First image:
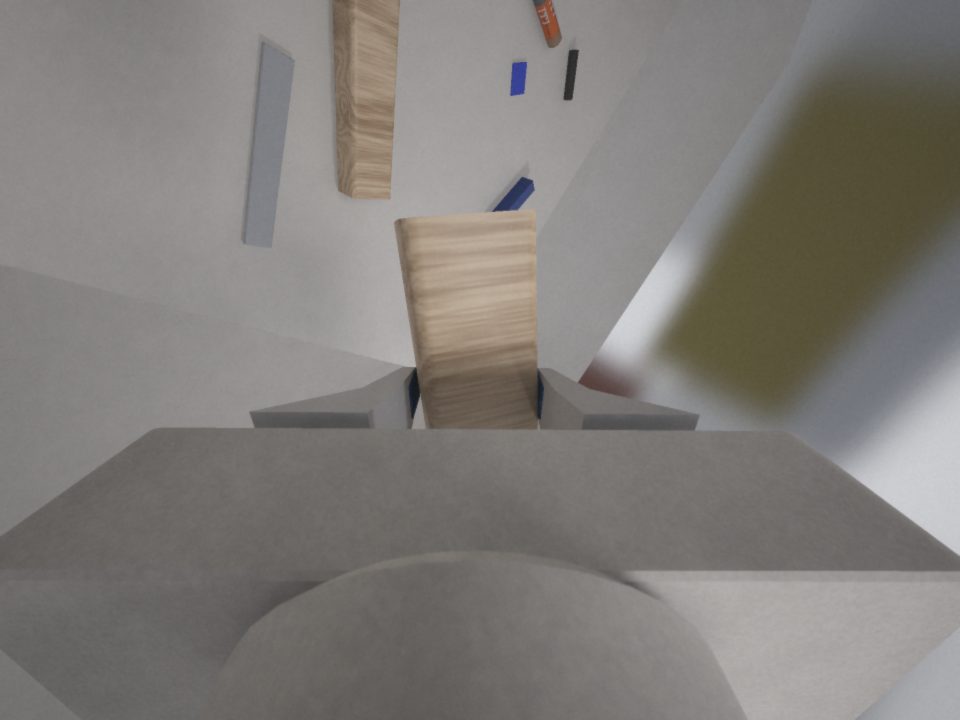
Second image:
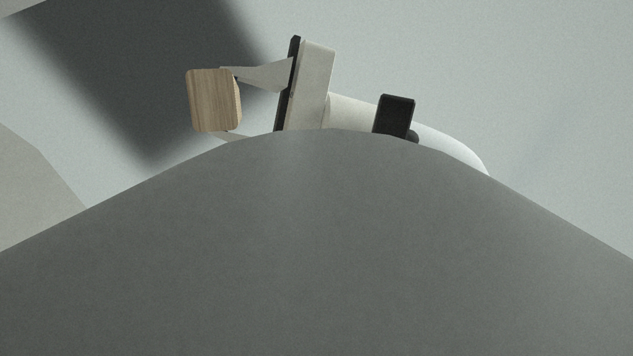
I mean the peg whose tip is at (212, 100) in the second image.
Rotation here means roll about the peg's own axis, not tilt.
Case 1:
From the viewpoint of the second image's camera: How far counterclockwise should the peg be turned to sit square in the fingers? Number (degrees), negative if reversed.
-17
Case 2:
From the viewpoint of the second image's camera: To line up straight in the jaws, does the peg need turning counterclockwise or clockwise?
Clockwise
